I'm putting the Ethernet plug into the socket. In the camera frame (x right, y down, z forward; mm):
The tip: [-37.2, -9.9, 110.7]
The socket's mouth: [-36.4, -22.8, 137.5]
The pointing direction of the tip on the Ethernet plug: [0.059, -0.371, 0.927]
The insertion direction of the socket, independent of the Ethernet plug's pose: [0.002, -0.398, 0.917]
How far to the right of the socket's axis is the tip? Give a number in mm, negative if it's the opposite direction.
-0.8
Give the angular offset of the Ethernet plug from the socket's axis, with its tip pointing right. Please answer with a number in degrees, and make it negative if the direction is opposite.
3
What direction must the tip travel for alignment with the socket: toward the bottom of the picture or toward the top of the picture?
up
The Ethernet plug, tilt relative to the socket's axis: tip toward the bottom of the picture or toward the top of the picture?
down
